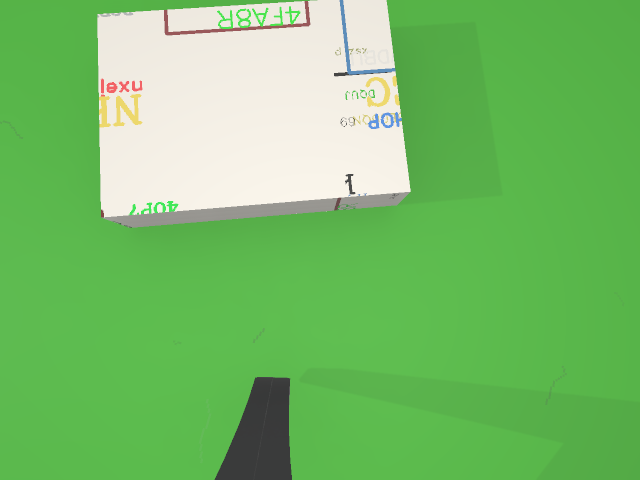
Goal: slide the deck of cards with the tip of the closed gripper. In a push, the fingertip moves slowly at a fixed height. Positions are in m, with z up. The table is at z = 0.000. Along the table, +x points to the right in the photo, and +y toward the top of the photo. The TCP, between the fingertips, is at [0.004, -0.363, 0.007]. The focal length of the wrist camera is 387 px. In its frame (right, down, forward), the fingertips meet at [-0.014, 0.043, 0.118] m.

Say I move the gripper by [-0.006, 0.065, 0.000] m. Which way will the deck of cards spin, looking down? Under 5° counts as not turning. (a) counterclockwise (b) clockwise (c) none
c

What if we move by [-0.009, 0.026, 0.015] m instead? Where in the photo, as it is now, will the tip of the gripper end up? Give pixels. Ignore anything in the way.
[235, 295]

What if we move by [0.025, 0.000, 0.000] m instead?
[354, 381]
